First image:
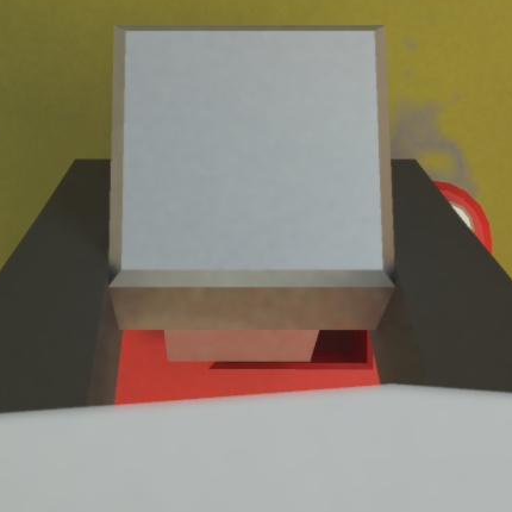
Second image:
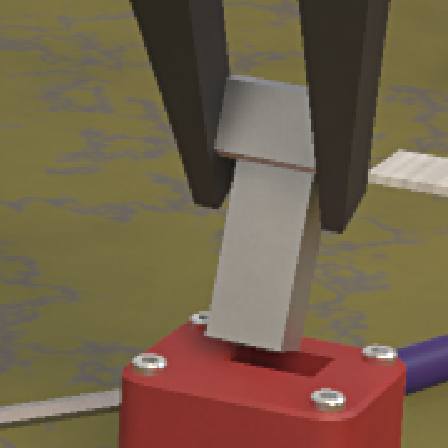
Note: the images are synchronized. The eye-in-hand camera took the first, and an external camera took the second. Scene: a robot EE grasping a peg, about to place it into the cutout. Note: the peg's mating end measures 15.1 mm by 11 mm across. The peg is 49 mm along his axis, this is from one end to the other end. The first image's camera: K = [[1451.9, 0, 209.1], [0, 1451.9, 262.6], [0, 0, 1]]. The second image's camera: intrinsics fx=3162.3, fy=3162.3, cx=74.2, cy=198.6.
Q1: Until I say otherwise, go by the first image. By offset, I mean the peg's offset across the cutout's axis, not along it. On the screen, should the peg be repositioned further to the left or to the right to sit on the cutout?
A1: It should be repositioned further to the right.

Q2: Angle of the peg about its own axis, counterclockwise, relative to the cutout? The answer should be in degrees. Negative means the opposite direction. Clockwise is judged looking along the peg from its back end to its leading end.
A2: 0

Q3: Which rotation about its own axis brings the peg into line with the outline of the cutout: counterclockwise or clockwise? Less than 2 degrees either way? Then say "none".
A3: none

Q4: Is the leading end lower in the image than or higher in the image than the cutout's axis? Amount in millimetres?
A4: lower, 0.5 mm

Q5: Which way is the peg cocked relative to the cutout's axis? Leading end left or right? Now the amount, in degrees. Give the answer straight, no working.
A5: left, 1 degree

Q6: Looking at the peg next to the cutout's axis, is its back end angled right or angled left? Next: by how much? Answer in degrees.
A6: right, 1 degree

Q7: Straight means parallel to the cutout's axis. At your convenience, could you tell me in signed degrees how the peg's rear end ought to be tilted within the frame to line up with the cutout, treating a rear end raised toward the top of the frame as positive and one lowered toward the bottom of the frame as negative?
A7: -17°
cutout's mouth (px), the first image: (290, 305)
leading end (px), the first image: (238, 311)
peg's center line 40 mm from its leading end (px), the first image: (248, 187)
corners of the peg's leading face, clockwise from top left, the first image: (168, 262), (307, 262), (309, 361), (167, 361)
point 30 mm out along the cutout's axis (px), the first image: (302, 318)
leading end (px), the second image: (252, 343)
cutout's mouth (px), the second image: (281, 357)
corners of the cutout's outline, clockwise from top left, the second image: (227, 359), (252, 339), (334, 355), (310, 375)
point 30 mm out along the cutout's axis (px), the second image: (290, 204)
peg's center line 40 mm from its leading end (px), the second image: (291, 132)
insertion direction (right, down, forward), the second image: [-0.04, 0.95, 0.30]
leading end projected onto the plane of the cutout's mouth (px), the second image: (252, 352)
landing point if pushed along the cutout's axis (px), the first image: (238, 310)
